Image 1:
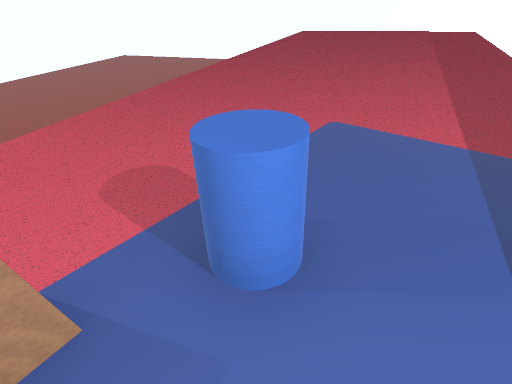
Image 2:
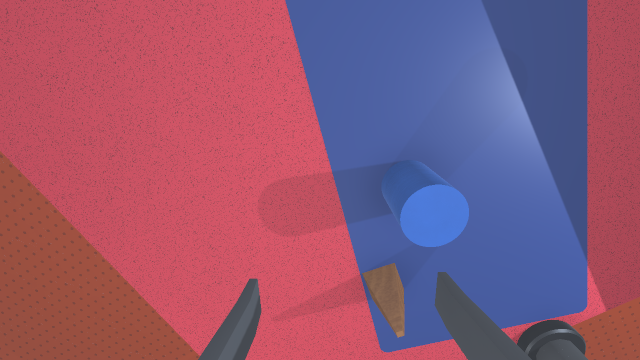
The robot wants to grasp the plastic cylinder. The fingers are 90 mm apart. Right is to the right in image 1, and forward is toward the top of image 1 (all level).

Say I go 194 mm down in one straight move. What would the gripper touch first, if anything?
Nothing
